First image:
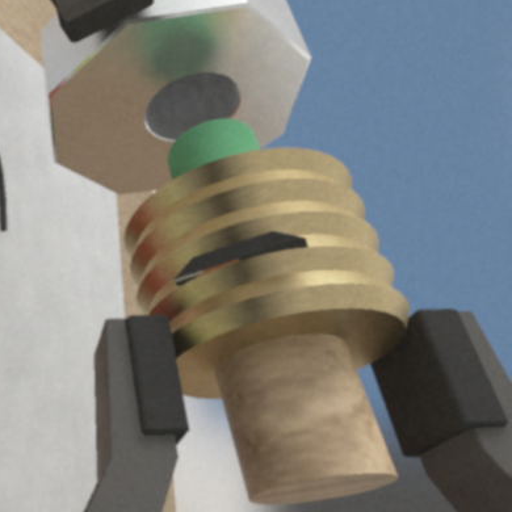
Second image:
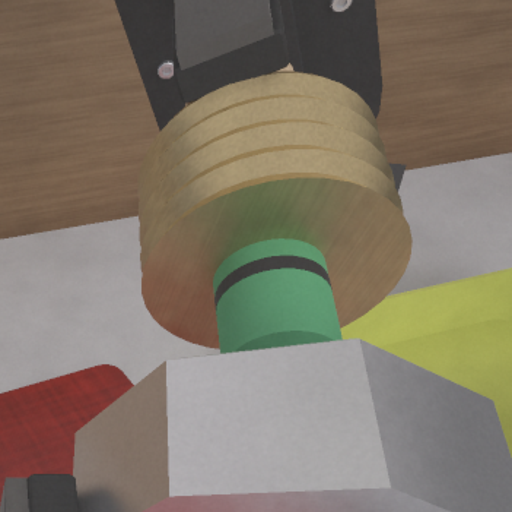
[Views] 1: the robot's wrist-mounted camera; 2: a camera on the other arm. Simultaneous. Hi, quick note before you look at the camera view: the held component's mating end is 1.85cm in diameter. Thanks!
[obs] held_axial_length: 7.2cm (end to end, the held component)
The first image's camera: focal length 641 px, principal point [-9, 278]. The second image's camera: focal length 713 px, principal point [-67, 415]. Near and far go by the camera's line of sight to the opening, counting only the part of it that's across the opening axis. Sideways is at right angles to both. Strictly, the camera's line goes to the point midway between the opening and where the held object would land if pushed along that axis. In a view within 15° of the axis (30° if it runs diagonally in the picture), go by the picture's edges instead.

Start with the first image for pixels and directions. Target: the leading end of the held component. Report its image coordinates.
[209, 147]
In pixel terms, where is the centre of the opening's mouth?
[192, 109]
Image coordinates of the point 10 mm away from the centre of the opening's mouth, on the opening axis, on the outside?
[201, 141]
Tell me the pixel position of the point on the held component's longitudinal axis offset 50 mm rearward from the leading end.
[279, 363]
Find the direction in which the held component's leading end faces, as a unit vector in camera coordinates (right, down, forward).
[-0.08, -0.87, 0.50]
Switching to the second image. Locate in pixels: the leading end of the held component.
[282, 364]
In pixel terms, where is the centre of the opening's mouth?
[273, 439]
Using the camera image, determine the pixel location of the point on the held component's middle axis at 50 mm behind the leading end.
[249, 163]
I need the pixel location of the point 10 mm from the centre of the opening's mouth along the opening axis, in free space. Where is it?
[267, 387]
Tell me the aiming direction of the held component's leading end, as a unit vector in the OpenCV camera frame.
[-0.12, 0.85, -0.52]
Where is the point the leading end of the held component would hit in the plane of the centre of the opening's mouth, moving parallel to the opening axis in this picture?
[291, 436]
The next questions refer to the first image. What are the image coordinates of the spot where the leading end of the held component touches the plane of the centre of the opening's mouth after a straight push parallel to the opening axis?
[195, 100]
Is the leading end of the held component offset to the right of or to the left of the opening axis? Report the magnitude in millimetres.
right, 1.3 mm
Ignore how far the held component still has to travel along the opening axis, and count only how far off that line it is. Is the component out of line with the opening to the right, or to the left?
right
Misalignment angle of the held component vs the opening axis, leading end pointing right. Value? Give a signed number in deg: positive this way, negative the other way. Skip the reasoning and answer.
-1.3
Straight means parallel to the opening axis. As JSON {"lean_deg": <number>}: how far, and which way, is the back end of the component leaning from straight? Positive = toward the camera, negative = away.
{"lean_deg": -1.7}
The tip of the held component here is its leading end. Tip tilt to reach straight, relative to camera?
1.7° away from the camera.
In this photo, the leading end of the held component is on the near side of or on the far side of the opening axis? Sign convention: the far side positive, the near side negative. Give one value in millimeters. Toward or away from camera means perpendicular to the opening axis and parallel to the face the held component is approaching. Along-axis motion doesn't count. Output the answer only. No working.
-2.3
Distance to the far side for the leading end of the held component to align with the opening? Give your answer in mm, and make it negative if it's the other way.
2.3
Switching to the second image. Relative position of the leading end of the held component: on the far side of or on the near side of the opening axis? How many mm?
near side, 0.4 mm
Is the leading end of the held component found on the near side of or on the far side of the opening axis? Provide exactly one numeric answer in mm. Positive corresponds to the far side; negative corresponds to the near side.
-0.4
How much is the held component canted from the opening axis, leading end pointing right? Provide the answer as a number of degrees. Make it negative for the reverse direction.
1.2
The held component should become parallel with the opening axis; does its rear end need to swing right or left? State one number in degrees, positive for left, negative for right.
-1.2
